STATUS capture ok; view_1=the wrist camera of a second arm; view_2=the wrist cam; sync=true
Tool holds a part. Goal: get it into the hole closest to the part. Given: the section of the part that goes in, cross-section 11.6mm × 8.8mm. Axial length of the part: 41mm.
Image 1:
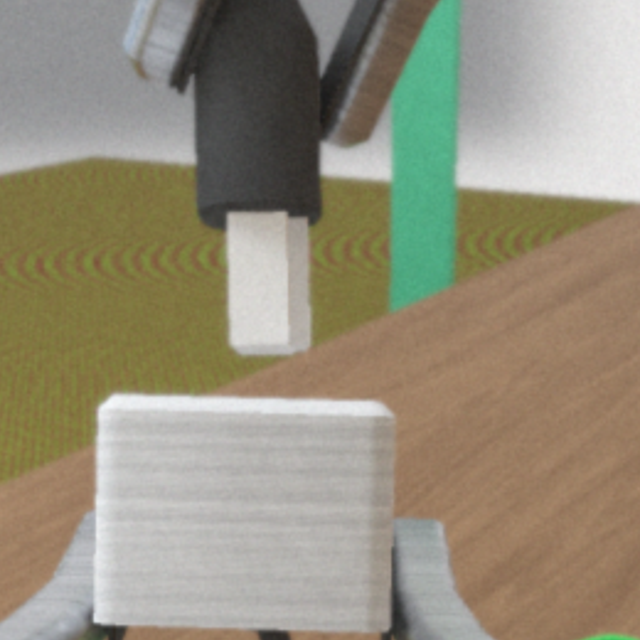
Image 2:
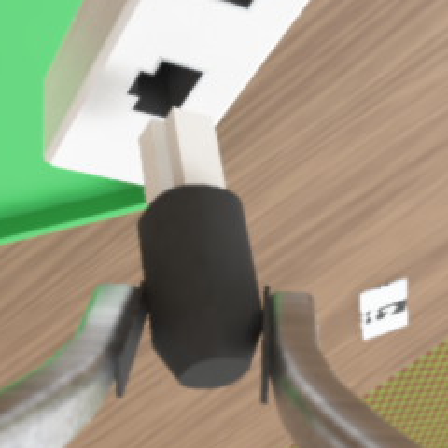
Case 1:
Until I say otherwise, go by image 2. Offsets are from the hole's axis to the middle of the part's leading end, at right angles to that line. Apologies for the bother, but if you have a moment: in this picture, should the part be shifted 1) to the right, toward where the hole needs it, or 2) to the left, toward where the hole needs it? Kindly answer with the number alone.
2
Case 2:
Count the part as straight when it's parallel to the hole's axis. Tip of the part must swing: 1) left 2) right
2
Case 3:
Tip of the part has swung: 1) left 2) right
1
